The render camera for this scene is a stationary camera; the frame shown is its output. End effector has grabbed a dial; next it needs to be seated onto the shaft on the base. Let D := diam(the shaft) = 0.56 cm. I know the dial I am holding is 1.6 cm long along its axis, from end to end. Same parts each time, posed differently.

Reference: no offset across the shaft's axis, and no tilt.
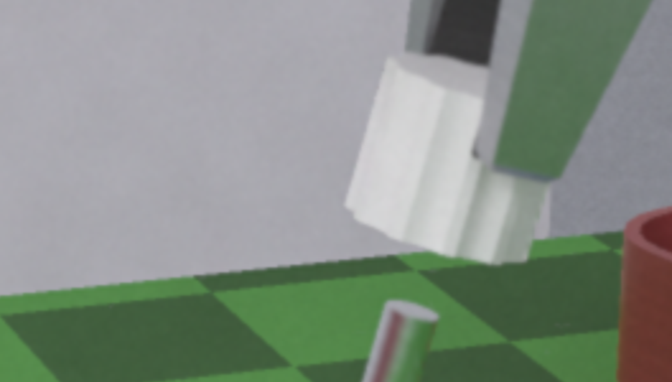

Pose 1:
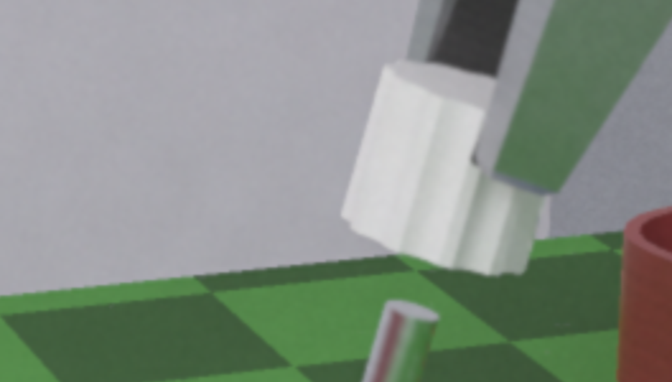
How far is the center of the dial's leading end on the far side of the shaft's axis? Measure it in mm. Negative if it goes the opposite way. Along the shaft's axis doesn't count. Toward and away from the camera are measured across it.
-4.0
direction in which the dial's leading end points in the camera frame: [-0.25, 0.94, 0.22]

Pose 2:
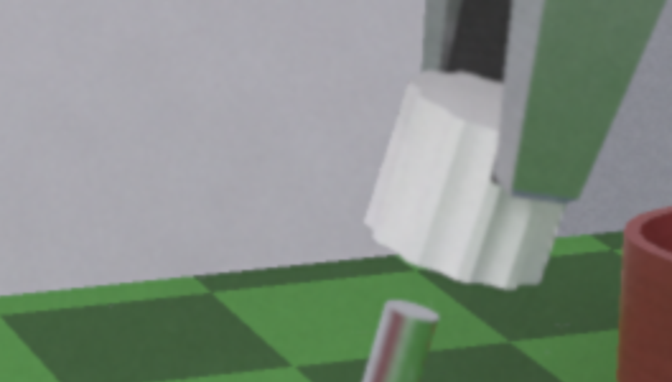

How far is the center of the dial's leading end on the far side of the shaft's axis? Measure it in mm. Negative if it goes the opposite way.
6.9
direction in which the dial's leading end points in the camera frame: [-0.26, 0.91, 0.31]

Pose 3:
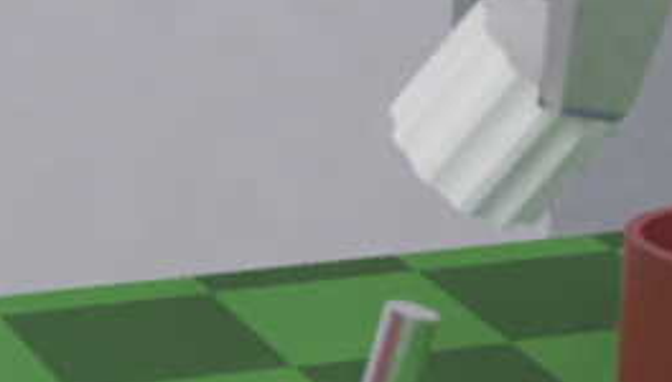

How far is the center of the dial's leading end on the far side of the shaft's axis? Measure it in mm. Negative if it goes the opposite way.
6.9
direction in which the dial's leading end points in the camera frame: [-0.50, 0.67, 0.54]

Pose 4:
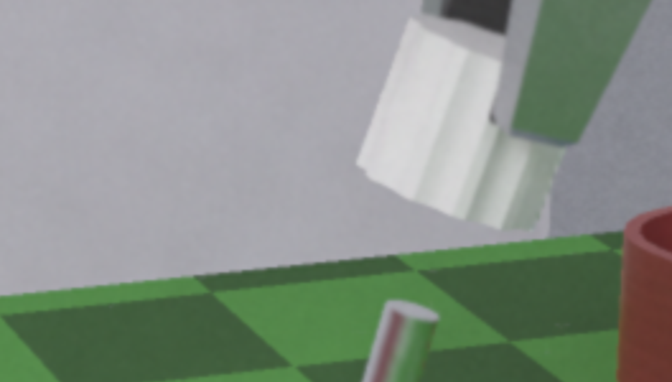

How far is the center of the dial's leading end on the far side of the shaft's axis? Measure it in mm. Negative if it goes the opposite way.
0.0
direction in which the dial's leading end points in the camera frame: [-0.31, 0.93, 0.21]

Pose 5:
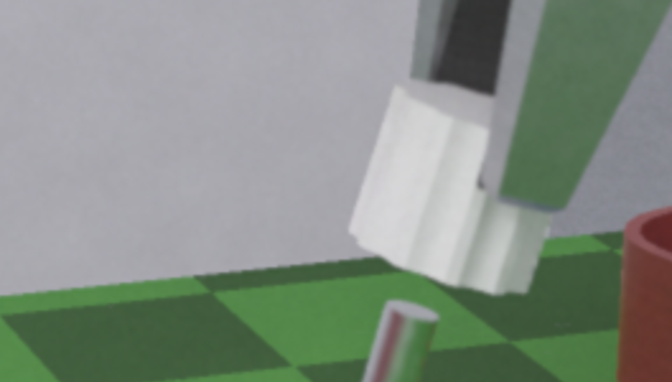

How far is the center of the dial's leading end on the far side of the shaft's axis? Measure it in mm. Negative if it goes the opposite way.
0.4
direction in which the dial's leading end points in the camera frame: [-0.28, 0.93, 0.22]

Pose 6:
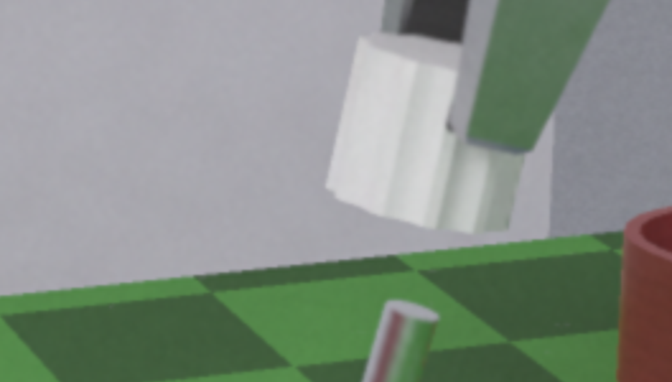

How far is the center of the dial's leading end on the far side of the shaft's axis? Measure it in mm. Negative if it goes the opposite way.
3.4
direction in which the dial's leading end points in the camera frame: [-0.19, 0.96, 0.20]
